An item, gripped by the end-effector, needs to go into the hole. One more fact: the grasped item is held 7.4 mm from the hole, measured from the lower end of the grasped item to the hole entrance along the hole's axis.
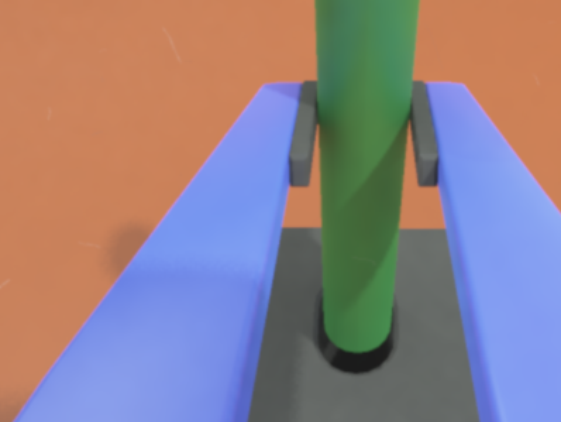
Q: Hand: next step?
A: Shift the item 1.1 mm away from the viewer. Then guide it straight in.
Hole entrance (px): [356, 321]
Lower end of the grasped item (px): [357, 306]
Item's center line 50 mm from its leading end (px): [362, 127]
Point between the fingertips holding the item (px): [363, 93]
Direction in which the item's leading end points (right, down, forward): [-0.02, 0.70, 0.71]
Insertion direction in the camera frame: [-0.02, 0.70, 0.71]
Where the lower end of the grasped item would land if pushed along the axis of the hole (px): [357, 326]
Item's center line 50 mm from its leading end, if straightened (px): [362, 127]
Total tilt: 0.2 degrees
